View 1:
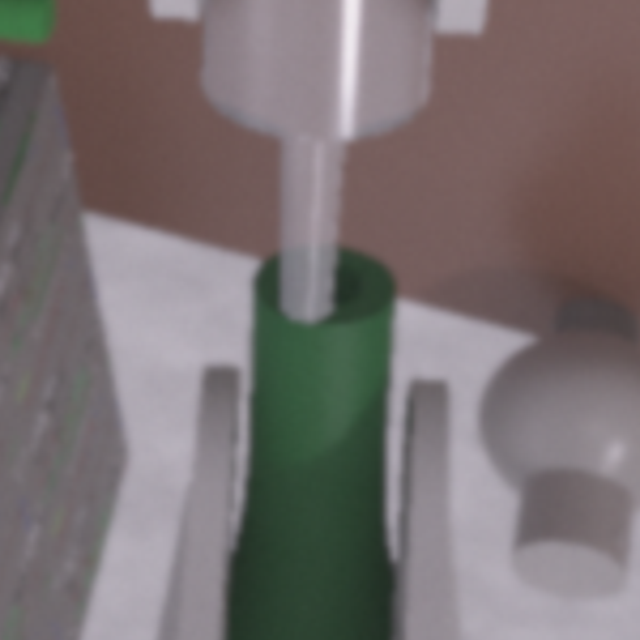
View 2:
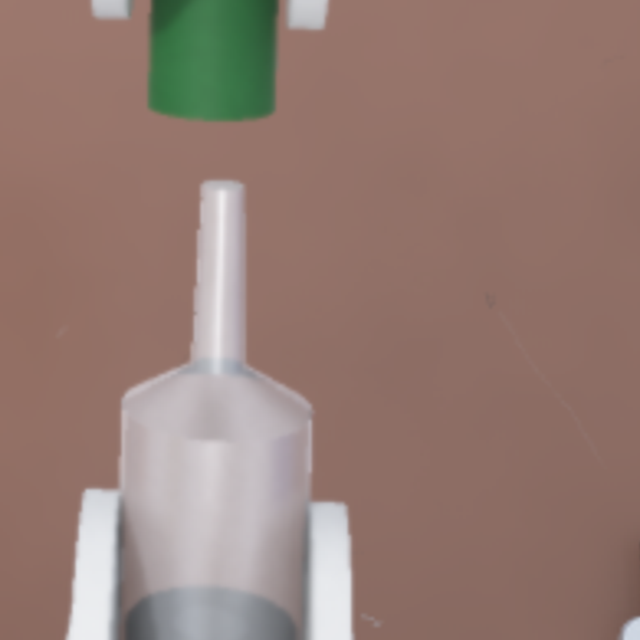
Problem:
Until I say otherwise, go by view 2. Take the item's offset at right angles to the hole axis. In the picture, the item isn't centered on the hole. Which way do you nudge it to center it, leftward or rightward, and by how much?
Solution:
Leftward, 1.1 mm

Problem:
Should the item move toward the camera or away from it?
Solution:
away

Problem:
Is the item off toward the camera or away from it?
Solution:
toward
